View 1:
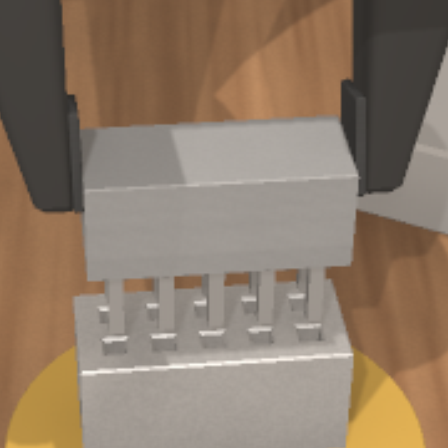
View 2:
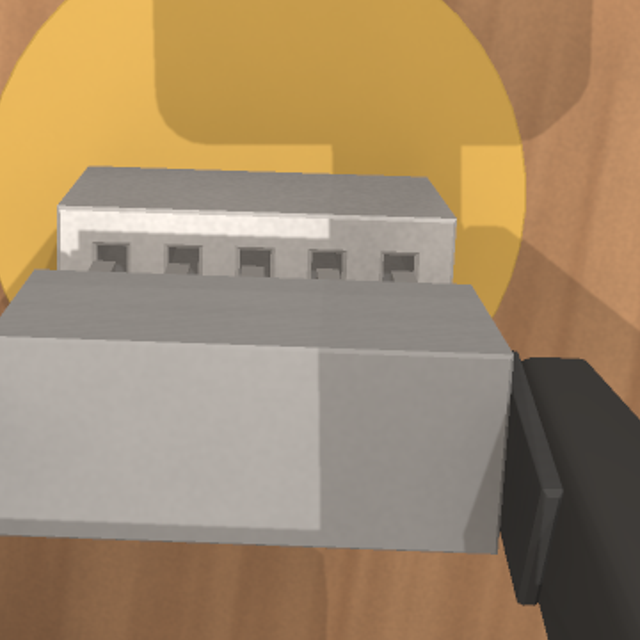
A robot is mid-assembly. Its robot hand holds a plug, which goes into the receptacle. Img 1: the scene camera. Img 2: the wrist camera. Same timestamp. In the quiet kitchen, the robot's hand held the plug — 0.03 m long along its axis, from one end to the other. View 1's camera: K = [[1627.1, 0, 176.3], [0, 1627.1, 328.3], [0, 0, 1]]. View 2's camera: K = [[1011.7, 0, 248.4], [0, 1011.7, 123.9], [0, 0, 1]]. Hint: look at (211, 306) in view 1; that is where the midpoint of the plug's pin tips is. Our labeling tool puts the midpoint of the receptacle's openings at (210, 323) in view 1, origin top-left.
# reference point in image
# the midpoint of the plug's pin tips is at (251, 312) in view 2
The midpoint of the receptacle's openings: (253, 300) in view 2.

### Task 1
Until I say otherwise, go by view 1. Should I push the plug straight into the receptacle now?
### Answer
Yes. It's lined up and straight, so guide it straight in.
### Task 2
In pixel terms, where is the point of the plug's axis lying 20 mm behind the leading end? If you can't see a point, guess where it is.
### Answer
(214, 206)
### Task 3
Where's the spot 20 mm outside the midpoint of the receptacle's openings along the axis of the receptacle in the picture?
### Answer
(212, 225)
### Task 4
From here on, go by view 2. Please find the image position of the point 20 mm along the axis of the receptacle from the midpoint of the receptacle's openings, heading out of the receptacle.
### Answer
(251, 375)
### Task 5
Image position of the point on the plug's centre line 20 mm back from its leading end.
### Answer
(248, 391)
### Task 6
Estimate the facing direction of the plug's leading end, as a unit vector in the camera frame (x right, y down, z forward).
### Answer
[0.02, -0.17, 0.98]
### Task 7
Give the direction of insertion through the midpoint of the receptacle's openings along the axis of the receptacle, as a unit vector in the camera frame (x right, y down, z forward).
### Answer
[0.01, -0.17, 0.99]
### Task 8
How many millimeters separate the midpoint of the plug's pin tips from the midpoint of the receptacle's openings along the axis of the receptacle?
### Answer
3.5 mm
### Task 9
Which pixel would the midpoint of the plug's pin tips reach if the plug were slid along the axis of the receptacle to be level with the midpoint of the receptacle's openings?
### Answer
(251, 301)
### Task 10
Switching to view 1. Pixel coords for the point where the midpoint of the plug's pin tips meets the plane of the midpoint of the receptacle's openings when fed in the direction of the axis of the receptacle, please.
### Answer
(211, 323)
